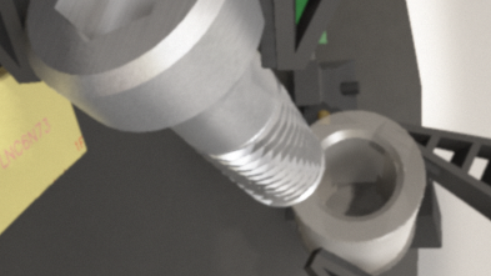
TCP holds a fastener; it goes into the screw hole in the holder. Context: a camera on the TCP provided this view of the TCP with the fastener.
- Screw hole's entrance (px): [355, 174]
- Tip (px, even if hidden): [283, 166]
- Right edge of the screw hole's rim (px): [396, 167]
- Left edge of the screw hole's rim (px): [313, 181]
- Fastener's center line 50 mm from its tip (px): [193, 66]
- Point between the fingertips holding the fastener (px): [159, 58]
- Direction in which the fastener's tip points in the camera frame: [0.24, 0.15, 0.96]
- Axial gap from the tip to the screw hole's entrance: 12 mm
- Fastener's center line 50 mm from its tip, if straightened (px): [248, 64]
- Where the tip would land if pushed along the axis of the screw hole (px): [289, 182]
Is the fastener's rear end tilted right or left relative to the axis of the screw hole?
Left
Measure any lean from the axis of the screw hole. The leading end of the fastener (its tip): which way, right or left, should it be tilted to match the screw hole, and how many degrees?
Left, 10°
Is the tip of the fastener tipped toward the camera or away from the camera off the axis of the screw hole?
Toward
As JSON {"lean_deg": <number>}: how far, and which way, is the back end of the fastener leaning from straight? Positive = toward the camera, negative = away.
{"lean_deg": -2}
